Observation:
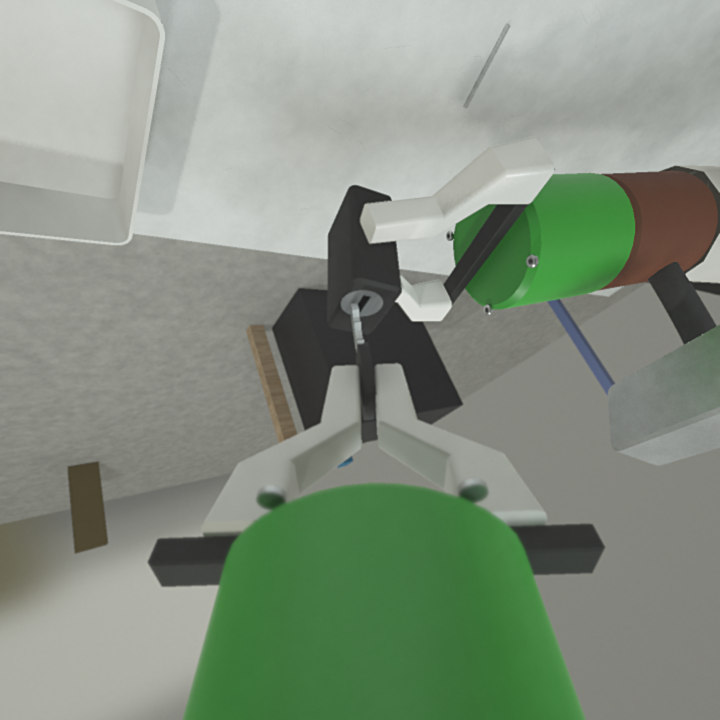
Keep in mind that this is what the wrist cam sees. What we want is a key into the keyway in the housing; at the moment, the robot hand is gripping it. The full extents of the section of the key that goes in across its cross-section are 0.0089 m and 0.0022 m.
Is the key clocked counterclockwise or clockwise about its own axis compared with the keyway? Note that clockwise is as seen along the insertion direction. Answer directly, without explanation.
Counterclockwise

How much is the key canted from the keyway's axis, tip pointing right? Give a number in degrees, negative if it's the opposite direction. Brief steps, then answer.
Tip at (353, 305)
30 mm back along its center line: (365, 382)
If it were straight, that would be at (356, 381)
The difference has a component of 9.1 px right
At about 3.13 px/mm, that's 9.1 / 3.13 = 2.9 mm
Its tail end leans asin(2.9 / 30) = 6° that way, so its tip points left
Answer: -6

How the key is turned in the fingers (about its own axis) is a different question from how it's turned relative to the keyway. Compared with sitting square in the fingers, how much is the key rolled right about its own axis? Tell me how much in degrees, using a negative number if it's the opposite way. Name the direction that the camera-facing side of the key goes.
+4

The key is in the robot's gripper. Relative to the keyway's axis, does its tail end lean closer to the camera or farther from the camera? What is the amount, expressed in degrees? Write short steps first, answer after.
If it were straight, the key would be seen about 53° from end-on
It's seen about 55° from end-on
Its tail end leans 55 - 53 = 2° farther from the camera, so its tip points closer to the camera
Answer: Farther, 2°

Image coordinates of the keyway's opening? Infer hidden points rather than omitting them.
(361, 303)

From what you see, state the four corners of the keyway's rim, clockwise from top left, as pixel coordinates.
(363, 294), (371, 296), (360, 312), (353, 310)

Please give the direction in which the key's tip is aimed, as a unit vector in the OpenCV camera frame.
[-0.14, -0.88, 0.46]

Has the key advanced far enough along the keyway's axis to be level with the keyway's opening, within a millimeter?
Yes

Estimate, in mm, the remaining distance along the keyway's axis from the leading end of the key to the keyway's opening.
0.3 mm

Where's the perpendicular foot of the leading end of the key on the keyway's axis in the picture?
(362, 304)

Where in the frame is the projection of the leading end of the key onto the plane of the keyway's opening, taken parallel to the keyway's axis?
(353, 304)
